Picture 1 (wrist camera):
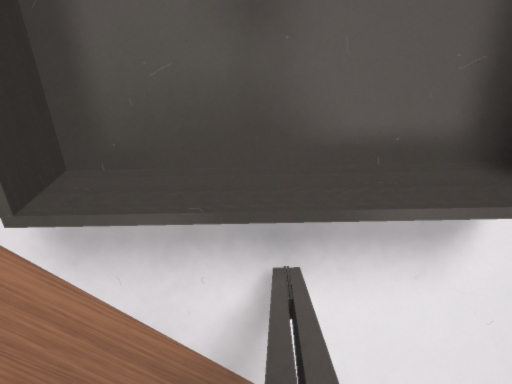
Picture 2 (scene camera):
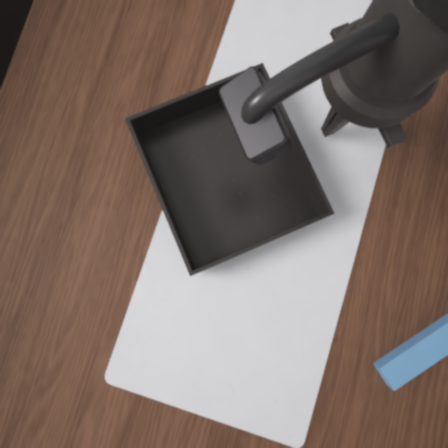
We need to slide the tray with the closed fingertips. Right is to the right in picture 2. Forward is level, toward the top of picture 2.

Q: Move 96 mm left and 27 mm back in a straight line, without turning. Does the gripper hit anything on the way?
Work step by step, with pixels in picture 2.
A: Path of the gripper's tip: [326, 131] to [242, 155]
Height above the table: 6 mm to 6 mm
After 37 mm, a finger hits the tray at [296, 132].
Answer: Yes
